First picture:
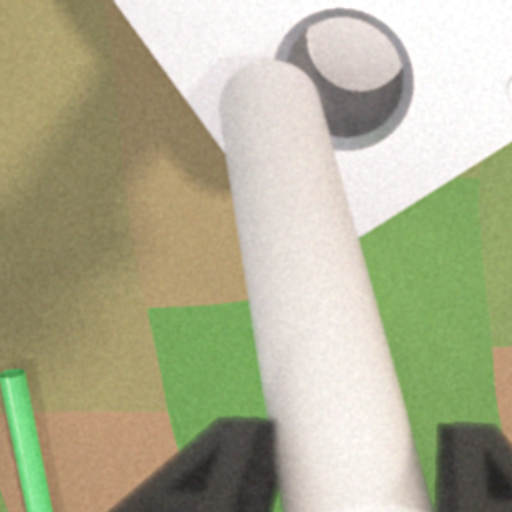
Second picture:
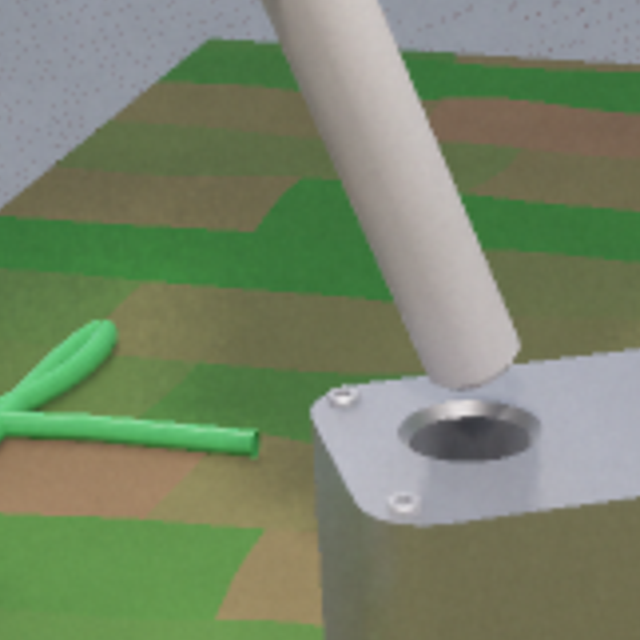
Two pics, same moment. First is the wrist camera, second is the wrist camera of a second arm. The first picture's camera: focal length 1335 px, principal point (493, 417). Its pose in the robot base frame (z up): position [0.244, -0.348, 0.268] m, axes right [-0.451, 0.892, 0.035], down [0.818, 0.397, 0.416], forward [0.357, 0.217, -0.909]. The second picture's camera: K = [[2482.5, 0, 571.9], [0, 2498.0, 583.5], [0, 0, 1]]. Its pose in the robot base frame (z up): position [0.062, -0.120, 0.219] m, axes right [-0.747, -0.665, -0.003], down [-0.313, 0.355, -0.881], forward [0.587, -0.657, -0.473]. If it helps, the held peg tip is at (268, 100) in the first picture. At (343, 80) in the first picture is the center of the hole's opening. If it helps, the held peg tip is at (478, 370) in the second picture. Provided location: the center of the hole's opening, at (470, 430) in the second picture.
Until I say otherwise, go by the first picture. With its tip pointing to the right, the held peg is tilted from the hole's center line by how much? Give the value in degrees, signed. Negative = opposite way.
-11
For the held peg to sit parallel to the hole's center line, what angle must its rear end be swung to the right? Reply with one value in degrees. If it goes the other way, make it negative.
-11
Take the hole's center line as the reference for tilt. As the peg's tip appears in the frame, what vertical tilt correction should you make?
Tip tilted down
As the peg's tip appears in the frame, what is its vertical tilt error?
Tip tilted up
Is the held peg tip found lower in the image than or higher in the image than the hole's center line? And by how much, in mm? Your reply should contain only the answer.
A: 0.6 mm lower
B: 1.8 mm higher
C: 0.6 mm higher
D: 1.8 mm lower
D
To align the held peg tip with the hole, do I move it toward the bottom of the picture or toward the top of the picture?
up
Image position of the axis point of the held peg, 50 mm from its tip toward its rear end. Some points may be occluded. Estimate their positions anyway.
(314, 314)
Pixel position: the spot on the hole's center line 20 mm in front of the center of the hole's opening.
(333, 110)
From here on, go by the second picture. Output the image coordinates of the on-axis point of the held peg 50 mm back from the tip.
(343, 55)
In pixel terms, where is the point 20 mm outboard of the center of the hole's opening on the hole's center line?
(466, 295)
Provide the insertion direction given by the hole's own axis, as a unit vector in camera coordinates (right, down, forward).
[0.00, 0.88, 0.47]
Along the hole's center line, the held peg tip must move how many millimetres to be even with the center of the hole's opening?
4.6 mm
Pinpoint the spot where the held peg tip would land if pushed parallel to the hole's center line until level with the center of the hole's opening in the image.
(479, 400)
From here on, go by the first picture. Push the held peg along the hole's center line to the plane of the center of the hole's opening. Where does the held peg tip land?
(272, 93)
